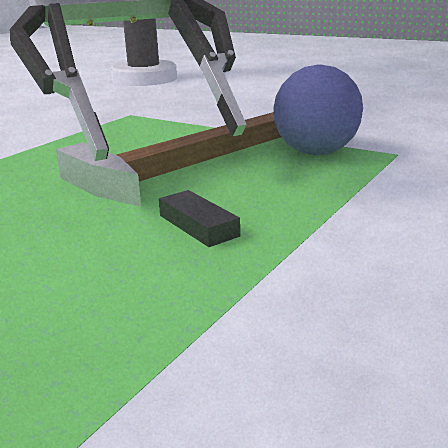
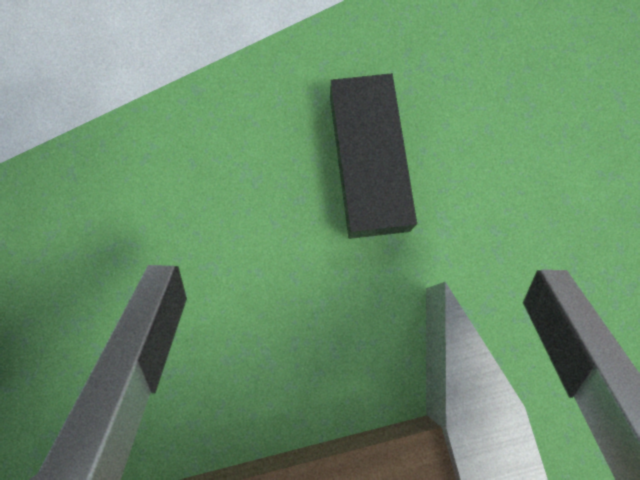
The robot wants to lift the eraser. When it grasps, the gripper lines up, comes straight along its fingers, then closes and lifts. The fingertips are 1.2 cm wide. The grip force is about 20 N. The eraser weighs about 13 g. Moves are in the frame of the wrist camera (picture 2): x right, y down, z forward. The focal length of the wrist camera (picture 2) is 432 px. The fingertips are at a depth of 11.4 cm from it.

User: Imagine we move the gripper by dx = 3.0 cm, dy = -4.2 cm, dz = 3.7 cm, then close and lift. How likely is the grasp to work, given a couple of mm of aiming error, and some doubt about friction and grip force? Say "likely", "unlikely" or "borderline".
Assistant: borderline

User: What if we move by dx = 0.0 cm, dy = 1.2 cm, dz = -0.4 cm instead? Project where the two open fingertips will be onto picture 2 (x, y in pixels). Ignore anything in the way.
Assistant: (178, 332) and (536, 336)
